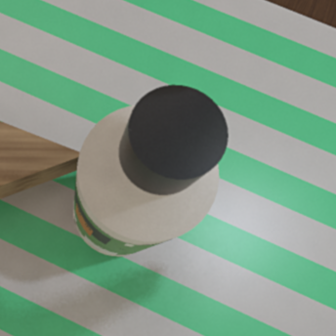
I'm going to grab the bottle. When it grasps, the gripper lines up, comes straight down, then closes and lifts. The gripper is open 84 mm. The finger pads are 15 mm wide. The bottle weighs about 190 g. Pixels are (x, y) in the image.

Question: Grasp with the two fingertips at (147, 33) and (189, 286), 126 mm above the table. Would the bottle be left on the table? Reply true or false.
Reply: false
